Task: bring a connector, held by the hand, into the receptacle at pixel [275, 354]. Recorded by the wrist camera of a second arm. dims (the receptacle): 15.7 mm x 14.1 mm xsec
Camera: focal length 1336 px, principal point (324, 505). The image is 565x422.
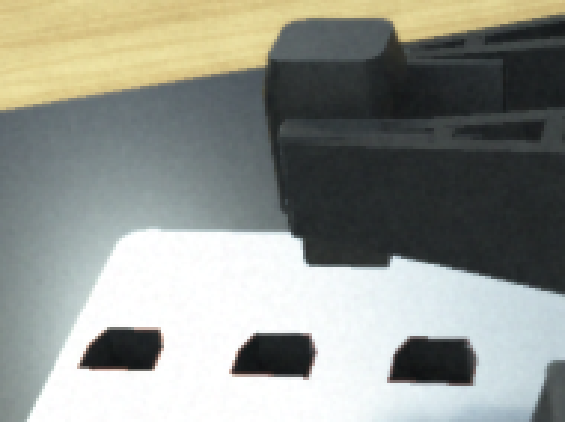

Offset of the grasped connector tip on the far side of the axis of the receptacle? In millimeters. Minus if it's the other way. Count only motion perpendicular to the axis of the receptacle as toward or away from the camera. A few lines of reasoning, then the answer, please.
Tip at (354, 247), receptacle at (275, 354)
Gap along the axis ≈ 24.9 mm
Pushed straight in, it lands at (363, 356)
Its miss has a component of 11.5 px toward the camera
Scale that way ≈ 3.08 px/mm
Offset = 11.5 / 3.08 = 3.7 mm
Answer: -3.7

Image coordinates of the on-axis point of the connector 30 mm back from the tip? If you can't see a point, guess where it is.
(337, 94)

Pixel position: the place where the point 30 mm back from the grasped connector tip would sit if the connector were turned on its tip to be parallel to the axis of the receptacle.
(341, 94)
